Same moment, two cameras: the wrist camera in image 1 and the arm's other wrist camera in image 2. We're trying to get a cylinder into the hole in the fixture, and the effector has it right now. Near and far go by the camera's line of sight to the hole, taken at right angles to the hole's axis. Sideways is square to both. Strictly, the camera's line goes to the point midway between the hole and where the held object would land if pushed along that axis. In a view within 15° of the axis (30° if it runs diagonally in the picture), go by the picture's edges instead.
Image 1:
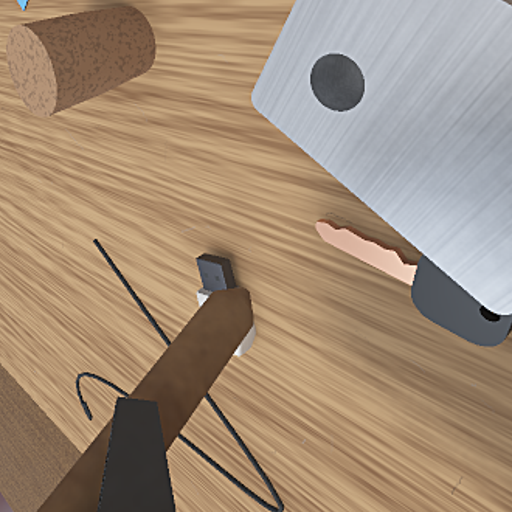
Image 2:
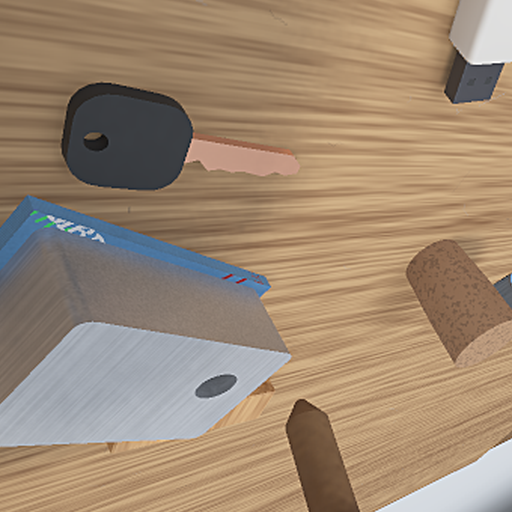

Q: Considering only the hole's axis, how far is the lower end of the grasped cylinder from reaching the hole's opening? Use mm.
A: 25.7 mm
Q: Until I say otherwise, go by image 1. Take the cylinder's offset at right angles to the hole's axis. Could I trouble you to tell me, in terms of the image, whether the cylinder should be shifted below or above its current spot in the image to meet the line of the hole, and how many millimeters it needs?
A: Above, 23.7 mm
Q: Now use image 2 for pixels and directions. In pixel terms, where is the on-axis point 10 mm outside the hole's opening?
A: x=231, y=418
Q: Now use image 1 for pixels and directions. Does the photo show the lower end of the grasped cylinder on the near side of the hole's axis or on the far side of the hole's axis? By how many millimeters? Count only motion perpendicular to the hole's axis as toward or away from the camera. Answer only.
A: 22.9 mm to the far side
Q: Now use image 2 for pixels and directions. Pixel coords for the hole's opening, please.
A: x=216, y=386
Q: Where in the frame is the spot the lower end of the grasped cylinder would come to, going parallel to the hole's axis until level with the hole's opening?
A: x=249, y=307
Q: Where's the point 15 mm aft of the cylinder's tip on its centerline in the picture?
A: x=319, y=463
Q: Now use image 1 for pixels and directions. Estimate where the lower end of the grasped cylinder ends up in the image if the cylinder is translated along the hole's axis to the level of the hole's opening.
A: x=326, y=234
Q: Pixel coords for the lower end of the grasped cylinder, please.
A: x=244, y=292
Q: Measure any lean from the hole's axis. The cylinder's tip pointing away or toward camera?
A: away
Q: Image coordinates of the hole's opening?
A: x=336, y=82
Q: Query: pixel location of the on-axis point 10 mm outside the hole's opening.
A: x=303, y=98
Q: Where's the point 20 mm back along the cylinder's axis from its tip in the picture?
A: x=187, y=369
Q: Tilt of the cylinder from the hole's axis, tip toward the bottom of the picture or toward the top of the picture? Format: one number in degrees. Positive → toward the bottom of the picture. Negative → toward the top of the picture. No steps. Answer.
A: -12
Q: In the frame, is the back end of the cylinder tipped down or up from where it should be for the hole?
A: down
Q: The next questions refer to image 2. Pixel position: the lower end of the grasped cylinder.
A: x=300, y=401
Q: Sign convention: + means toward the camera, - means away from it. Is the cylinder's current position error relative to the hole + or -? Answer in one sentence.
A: The error is +.
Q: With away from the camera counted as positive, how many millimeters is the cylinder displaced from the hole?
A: -29.3 mm
